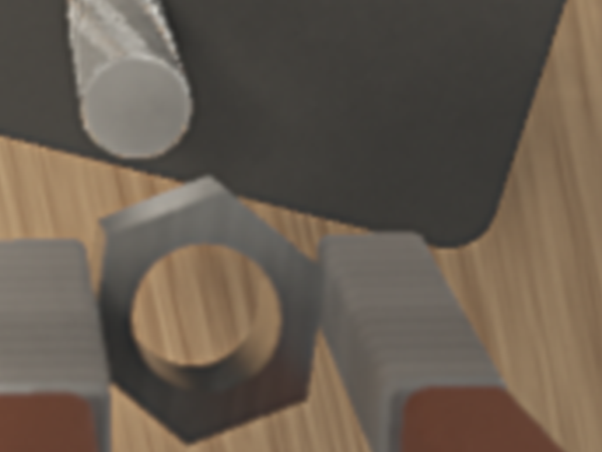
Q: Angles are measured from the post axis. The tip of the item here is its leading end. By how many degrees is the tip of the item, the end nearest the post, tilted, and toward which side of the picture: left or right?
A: 5° to the left
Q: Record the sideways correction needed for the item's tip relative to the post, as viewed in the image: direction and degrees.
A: Right, 5°
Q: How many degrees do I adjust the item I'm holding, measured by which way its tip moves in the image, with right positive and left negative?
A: 5°
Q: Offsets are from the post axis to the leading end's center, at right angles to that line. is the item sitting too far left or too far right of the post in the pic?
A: too far right
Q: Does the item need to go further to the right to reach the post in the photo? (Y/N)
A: N
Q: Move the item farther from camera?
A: No
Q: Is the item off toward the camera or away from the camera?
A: away from the camera
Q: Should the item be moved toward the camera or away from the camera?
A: toward the camera
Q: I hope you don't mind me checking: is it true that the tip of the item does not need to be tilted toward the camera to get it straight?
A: No
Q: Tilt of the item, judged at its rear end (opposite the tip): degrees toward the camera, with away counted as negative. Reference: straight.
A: 13°
